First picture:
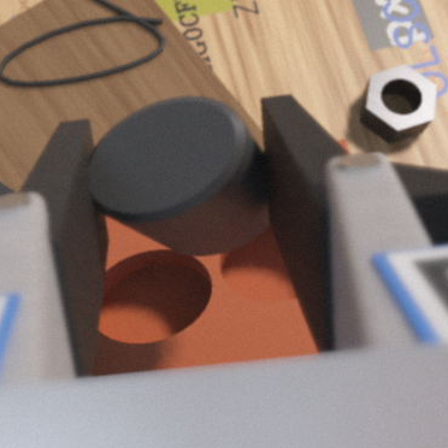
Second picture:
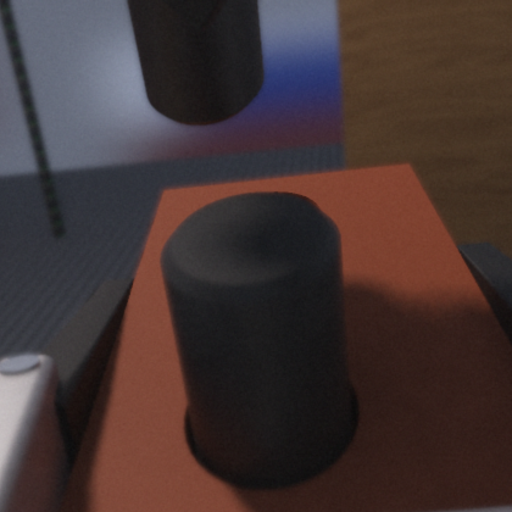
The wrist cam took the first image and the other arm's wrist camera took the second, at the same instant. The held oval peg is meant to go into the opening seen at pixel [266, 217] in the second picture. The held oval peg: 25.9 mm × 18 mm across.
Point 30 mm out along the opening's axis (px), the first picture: (291, 213)
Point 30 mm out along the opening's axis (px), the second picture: (247, 41)
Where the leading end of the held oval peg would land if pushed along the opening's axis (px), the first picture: (221, 242)
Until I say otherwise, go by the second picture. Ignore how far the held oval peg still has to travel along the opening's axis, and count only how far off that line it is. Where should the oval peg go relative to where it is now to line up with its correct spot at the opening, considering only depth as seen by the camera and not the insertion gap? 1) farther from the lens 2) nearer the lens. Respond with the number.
1
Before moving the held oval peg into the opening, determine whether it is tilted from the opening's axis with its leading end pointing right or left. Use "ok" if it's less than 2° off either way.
ok
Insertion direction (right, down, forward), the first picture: [0.11, 0.33, 0.94]
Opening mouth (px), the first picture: (281, 254)
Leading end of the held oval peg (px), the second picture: (206, 87)
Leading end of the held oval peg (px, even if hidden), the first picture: (218, 207)
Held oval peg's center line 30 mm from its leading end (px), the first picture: (170, 165)
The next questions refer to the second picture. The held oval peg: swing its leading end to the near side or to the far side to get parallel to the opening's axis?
Near side
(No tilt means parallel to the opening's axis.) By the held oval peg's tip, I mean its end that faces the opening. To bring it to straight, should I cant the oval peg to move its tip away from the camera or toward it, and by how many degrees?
Tip toward the camera, 14°
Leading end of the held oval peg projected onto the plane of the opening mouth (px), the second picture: (228, 246)
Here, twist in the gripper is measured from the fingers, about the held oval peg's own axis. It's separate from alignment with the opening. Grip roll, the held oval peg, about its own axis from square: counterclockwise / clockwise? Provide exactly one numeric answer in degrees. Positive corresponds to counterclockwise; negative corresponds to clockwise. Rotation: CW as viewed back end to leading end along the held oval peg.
12
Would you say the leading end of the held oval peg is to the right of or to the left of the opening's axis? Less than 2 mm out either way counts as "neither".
Left
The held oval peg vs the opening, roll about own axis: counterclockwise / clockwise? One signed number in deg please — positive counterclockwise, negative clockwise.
0
